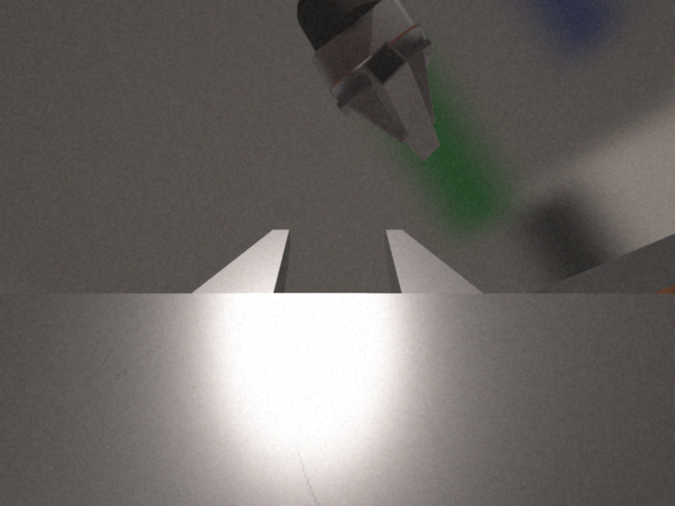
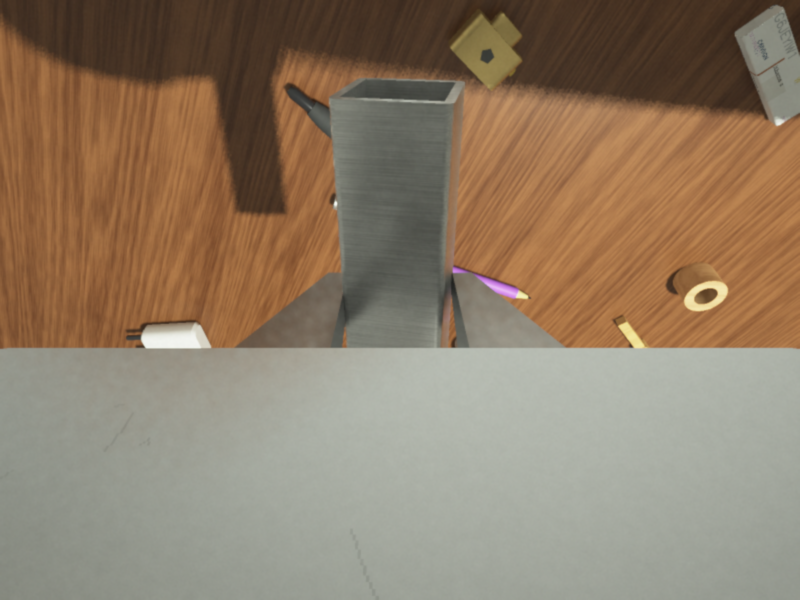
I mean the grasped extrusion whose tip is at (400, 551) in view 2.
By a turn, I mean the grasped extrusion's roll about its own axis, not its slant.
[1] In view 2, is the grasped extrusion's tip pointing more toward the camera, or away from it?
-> Away
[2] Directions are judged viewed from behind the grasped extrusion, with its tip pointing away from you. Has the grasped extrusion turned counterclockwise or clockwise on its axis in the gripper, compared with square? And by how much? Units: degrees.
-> 11 degrees clockwise
